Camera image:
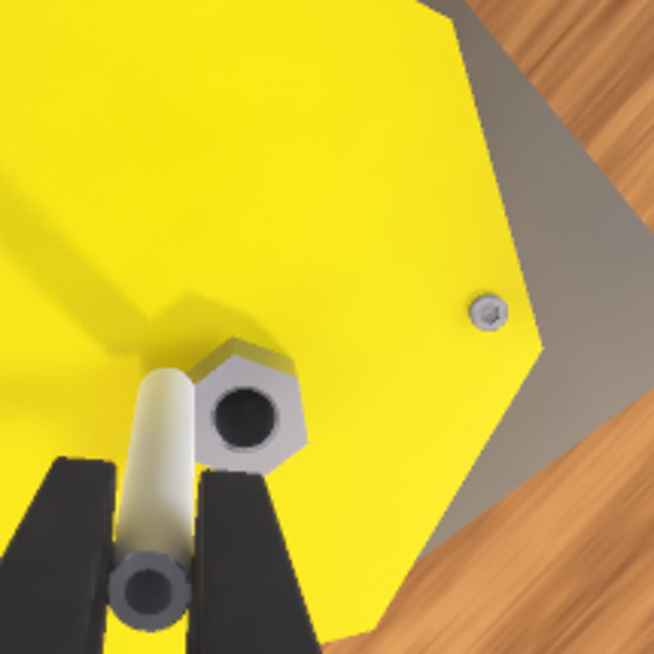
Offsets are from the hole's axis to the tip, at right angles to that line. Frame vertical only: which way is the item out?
Toward the top
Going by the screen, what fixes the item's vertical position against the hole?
Bring it lower
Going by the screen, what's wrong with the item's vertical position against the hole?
It's high
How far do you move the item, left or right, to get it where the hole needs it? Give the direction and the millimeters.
10.4 mm right
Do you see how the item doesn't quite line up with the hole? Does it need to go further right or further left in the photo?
It needs to go further right.
